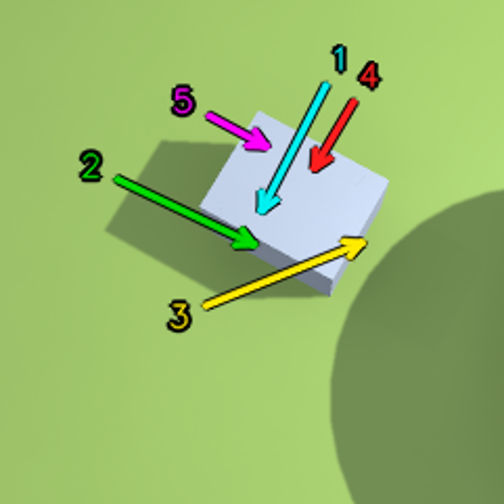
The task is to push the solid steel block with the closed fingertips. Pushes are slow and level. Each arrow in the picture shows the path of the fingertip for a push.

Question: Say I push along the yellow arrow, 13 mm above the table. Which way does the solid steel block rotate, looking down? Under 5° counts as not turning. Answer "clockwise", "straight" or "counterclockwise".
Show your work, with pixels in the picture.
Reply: The push goes from (205, 305) to (362, 242).
In the picture, it goes mostly right.
The center of mass is at (295, 207).
The push's line passes below the center of mass.
Pushing right, below the center of mass, turns it counterclockwise.
Answer: counterclockwise
